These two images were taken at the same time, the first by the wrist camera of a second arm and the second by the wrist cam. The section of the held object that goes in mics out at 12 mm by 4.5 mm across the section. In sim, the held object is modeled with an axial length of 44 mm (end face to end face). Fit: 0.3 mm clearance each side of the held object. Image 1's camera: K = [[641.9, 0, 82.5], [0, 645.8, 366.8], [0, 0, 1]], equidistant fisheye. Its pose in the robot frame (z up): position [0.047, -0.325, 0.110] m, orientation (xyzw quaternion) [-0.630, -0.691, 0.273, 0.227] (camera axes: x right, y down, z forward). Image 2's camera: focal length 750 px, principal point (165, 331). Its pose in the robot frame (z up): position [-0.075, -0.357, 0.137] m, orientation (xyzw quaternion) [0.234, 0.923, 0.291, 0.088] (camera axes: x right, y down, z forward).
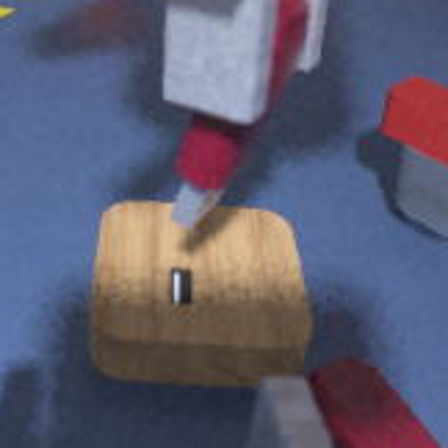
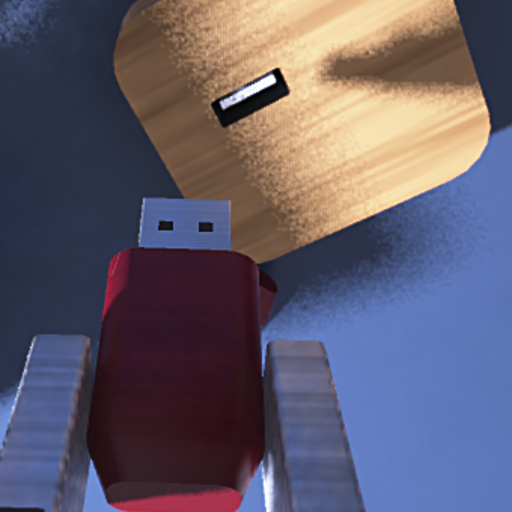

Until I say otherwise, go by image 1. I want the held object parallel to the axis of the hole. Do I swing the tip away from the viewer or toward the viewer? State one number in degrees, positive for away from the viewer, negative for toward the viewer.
-8
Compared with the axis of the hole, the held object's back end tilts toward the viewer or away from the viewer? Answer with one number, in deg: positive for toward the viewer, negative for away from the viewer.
8
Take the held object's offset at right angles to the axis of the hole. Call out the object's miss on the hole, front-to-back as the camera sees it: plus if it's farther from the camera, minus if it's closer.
-11.9 mm
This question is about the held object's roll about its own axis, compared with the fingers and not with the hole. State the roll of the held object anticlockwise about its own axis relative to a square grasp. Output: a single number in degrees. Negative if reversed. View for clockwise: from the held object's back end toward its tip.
0
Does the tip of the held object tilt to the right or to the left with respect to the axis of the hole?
left
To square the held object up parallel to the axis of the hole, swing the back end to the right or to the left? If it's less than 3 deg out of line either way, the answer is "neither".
left
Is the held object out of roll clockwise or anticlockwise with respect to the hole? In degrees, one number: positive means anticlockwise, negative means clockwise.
-29
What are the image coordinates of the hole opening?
(181, 285)
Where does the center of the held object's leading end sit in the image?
(194, 208)
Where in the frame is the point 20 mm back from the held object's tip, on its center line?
(229, 125)
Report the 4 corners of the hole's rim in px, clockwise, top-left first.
(170, 267), (191, 268), (192, 304), (170, 303)
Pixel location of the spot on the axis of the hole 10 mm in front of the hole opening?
(184, 251)
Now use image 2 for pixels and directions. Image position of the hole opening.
(250, 98)
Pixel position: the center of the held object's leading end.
(186, 210)
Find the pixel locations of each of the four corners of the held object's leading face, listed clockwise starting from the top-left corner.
(143, 196), (231, 199), (229, 223), (144, 221)
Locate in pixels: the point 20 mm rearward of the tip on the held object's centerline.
(181, 320)
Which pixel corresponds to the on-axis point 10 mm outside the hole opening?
(254, 119)
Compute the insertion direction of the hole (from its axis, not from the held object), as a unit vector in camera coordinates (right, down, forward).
[0.03, -0.58, 0.81]
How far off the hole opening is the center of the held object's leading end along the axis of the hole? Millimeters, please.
29.4 mm
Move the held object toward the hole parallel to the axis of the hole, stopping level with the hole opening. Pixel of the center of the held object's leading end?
(187, 133)
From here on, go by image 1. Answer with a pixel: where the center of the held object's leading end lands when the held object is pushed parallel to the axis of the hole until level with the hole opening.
(182, 322)
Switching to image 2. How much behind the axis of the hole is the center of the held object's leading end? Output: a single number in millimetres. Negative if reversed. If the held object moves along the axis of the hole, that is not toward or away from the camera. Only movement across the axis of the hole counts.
4.7
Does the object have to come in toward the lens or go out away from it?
in
